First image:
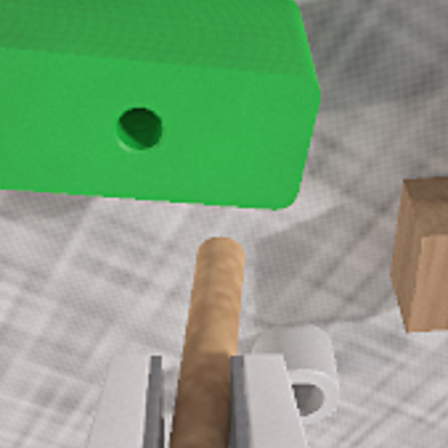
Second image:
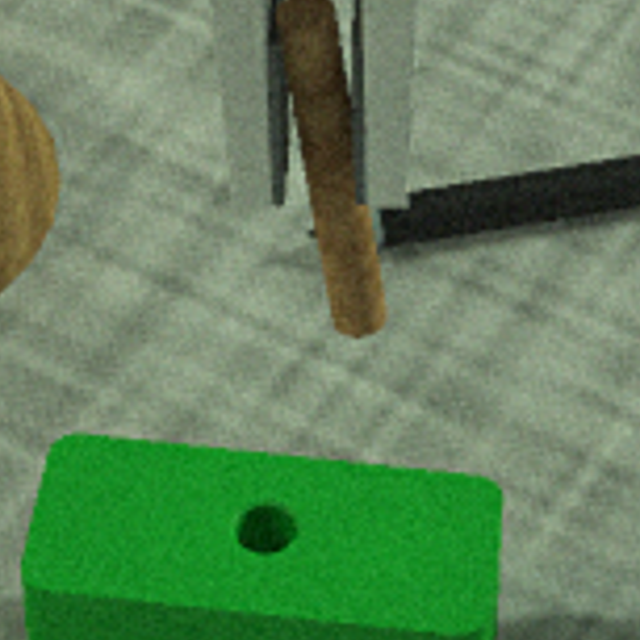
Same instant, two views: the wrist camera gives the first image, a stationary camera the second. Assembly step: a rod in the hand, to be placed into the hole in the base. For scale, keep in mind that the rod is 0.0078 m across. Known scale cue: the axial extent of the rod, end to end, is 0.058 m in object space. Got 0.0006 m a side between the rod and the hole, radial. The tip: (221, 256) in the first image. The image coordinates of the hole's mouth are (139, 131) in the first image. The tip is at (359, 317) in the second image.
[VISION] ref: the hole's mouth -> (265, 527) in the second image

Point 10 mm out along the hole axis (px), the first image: (139, 159)
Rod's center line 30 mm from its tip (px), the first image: (205, 389)
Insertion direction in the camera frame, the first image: [-0.03, -0.77, 0.64]
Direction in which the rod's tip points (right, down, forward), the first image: [0.09, -0.75, 0.65]
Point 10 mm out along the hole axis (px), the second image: (264, 483)
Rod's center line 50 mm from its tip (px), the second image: (313, 55)
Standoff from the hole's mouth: 43.2 mm
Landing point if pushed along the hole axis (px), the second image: (358, 513)
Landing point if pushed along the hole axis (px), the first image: (209, 116)
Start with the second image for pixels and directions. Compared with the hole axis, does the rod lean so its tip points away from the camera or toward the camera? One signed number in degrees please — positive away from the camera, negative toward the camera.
-1
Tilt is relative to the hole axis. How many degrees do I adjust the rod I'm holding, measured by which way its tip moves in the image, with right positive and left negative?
-7°
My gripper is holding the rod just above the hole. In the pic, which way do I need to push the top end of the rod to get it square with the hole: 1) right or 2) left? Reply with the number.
1
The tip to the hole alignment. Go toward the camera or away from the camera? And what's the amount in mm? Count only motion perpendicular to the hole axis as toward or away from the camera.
Toward, 2.4 mm
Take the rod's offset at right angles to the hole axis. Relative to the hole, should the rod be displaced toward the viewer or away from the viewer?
Toward the viewer
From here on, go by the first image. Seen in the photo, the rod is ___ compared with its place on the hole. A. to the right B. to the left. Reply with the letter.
A
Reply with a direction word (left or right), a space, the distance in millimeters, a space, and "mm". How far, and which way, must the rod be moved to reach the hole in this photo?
left 13.6 mm
